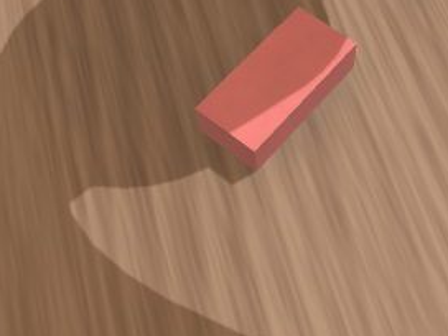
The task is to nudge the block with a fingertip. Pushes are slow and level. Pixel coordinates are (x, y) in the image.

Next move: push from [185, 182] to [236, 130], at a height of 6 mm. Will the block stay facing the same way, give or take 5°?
Yes.
